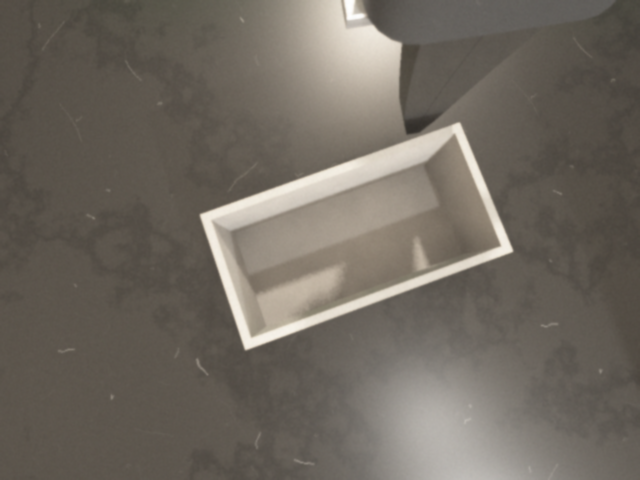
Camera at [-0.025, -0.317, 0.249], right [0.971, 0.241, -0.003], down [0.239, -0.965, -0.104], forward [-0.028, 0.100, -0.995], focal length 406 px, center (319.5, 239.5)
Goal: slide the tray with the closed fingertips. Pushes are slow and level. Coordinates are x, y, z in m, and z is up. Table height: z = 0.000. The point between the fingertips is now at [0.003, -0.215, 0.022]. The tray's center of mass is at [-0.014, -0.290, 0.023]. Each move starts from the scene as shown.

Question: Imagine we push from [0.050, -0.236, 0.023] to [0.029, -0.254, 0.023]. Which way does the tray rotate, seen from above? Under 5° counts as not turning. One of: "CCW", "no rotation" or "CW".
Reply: no rotation

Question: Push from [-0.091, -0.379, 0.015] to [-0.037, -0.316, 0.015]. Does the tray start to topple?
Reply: No.
